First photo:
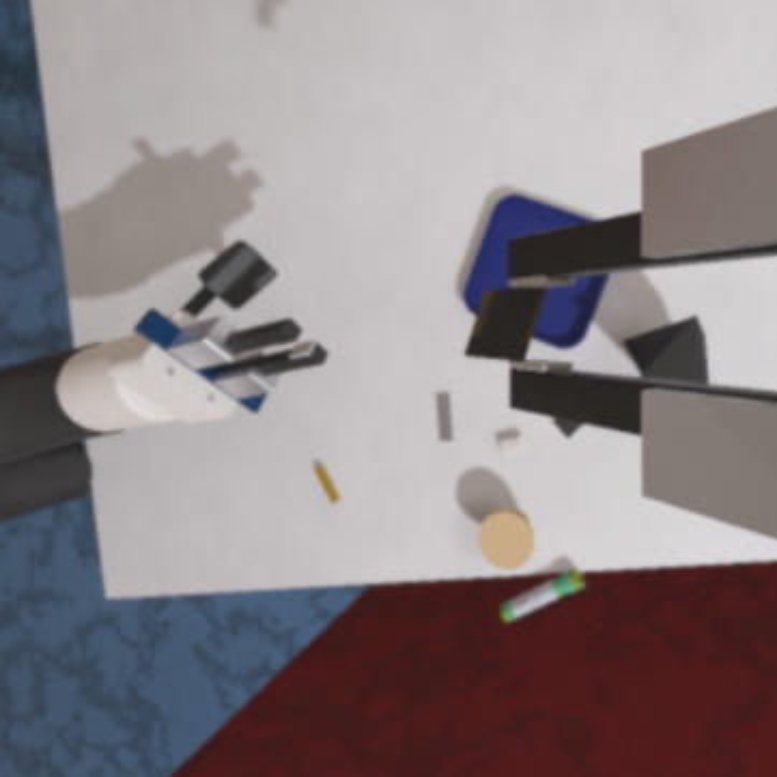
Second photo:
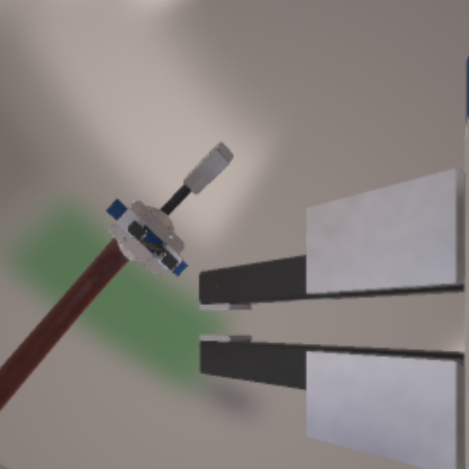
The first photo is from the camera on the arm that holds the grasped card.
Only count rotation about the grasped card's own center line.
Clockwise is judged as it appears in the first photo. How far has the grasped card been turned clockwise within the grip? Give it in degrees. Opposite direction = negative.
21
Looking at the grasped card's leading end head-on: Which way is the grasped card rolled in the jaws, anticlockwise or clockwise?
Anticlockwise
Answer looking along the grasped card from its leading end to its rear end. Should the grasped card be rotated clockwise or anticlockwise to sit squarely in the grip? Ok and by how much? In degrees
21° clockwise
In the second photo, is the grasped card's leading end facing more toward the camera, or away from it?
Toward
